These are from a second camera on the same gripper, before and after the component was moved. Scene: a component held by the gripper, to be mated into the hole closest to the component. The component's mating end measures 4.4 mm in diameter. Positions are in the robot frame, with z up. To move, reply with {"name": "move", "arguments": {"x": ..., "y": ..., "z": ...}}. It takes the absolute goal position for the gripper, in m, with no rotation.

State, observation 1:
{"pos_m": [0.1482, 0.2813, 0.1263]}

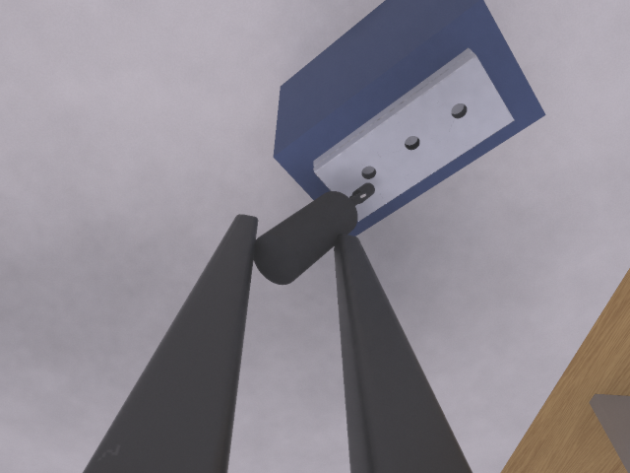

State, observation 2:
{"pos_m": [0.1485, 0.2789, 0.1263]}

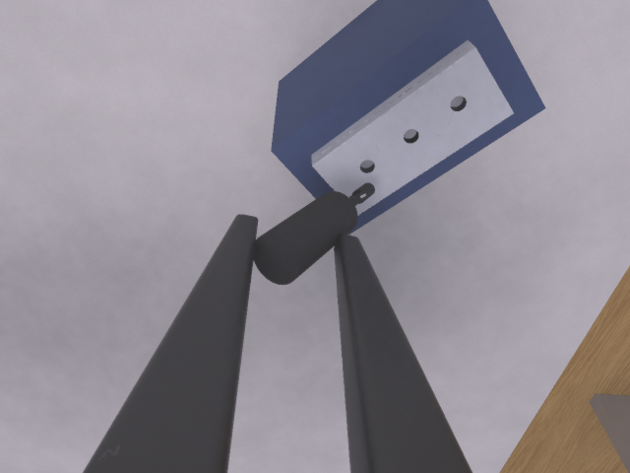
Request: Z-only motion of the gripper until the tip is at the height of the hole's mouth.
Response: {"name": "move", "arguments": {"x": 0.1485, "y": 0.2789, "z": 0.1151}}
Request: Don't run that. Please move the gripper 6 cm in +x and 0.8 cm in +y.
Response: {"name": "move", "arguments": {"x": 0.2085, "y": 0.2869, "z": 0.1263}}
